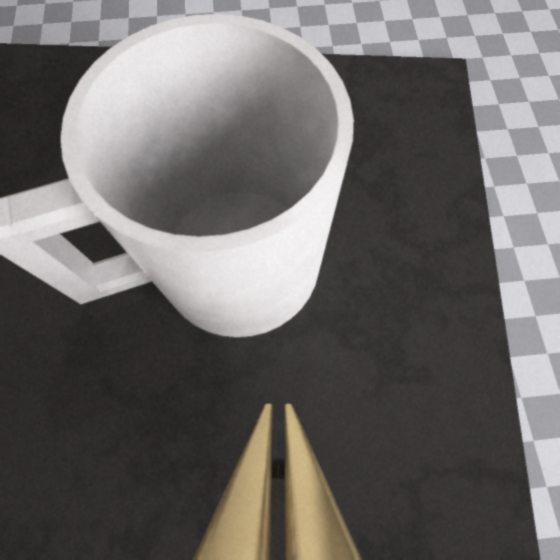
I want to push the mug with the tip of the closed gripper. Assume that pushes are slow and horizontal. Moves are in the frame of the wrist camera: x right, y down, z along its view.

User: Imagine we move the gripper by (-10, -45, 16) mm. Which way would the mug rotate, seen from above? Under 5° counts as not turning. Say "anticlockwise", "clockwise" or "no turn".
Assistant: anticlockwise

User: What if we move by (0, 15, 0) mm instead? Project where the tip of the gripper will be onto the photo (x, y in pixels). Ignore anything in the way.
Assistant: (278, 455)

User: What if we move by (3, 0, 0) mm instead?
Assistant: (287, 412)
